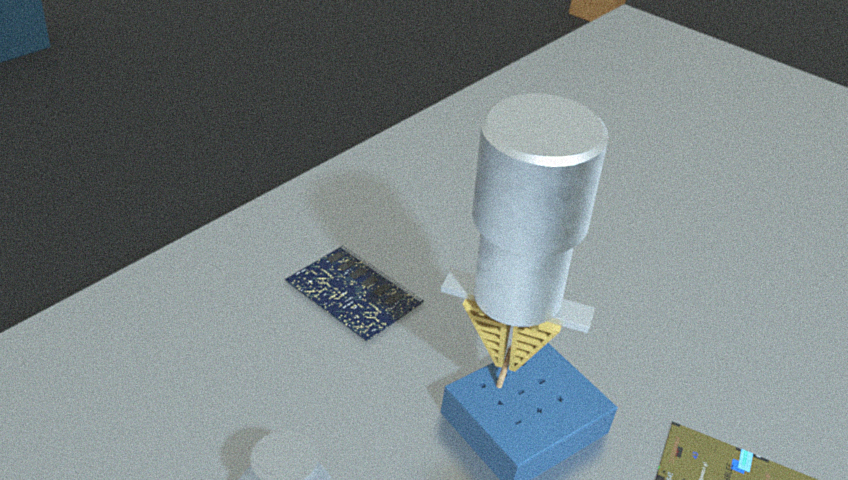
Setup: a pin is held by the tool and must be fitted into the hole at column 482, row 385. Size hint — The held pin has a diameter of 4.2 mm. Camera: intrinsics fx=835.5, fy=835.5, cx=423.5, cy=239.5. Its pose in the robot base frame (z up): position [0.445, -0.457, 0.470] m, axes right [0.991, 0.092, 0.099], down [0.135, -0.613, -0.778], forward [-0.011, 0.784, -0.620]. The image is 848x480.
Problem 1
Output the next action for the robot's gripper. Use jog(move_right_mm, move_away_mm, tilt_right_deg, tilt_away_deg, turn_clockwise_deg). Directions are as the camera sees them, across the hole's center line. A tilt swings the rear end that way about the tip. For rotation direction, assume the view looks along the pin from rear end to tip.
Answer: jog(-11.3, -2.6, -4, -4, 0)
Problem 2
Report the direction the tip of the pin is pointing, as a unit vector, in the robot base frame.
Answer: [-0.08, -0.06, -0.99]
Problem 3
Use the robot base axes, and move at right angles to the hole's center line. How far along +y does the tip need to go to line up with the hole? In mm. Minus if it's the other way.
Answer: -1.1
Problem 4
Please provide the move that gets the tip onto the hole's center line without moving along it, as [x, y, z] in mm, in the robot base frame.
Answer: [-11.5, -1.1, 0.0]
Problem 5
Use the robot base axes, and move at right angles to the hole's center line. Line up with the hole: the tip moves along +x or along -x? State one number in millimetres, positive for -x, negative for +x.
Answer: 11.5
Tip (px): (498, 385)
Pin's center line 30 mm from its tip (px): (509, 355)
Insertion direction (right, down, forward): [-0.10, 0.78, 0.62]
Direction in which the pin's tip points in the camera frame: [-0.18, 0.80, 0.57]
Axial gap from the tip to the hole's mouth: 0.4 mm
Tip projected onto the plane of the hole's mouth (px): (498, 386)
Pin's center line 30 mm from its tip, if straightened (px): (505, 356)
